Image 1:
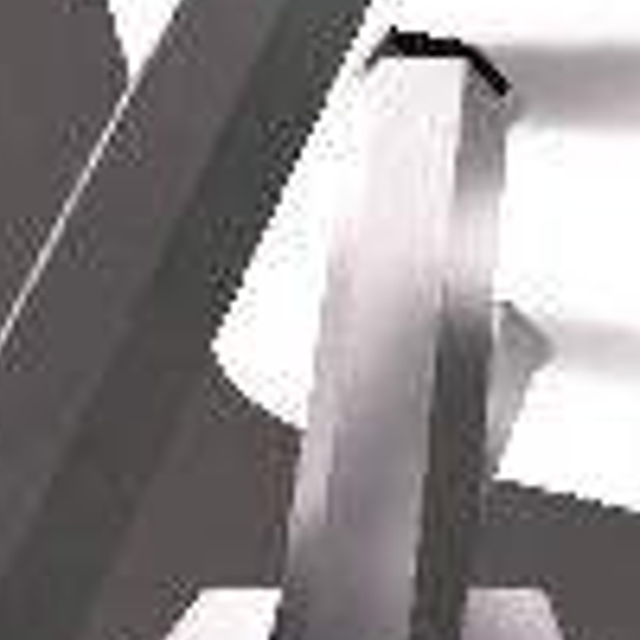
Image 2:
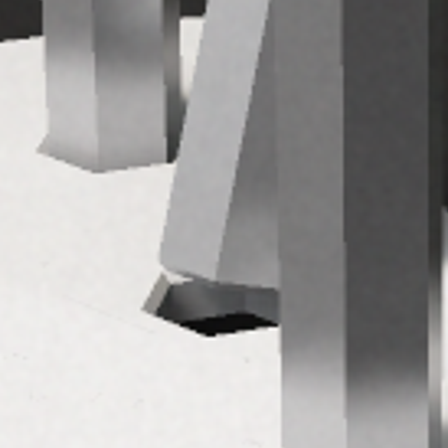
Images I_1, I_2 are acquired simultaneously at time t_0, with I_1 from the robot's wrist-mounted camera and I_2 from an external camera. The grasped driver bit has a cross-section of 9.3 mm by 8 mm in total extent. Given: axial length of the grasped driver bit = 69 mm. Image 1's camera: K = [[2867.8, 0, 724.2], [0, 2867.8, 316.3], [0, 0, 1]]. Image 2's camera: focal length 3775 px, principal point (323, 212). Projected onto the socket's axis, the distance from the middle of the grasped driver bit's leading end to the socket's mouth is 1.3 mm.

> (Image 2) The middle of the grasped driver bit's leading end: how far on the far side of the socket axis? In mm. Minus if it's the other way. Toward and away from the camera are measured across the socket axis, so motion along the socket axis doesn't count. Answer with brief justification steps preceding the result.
Image 2: tip at (227, 277), socket at (227, 296)
Image 1: tip at (429, 105), socket at (437, 87)
Let g be the gap along the axis, d the offset away from image 2's camera, and s the offset to the right in image 2
s ≈ 0.0 mm
In image 2 it looks 1.1 mm out along the axis: 0.9 g + 0.44 d = 1.1
In image 1 it looks 1.1 mm out along the axis: 0.82 g - 0.57 d - 0.04 s = 1.1
Solving: g = 1.3 mm, d = -0.1 mm
So: -0.1
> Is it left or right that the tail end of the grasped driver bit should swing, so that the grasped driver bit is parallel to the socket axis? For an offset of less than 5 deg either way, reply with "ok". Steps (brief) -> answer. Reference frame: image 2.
Tip at (227, 277)
10 mm back along its center line: (259, 117)
If it were straight, that would be at (223, 126)
The difference has a component of 35.5 px right
At about 16.74 px/mm, that's 35.5 / 16.74 = 2.1 mm
Its tail end leans asin(2.1 / 10) = 12° that way, so its tip points left
So: left
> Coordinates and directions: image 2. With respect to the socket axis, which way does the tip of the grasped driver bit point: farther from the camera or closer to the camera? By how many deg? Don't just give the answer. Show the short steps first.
If it were straight, the grasped driver bit would be seen about 64° from end-on
It's seen about 79° from end-on
Its tail end leans 79 - 64 = 15° farther from the camera, so its tip points closer to the camera
So: closer, 15 deg
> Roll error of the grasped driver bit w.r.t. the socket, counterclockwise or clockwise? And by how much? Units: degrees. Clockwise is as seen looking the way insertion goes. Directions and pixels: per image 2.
0 deg
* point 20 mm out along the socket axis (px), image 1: (314, 368)
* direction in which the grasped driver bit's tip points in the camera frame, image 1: [0.00, -0.71, 0.70]
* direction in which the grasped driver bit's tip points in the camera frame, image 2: [-0.19, 0.97, 0.17]
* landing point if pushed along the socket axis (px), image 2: (227, 297)
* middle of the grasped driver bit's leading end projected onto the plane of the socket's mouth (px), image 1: (437, 88)
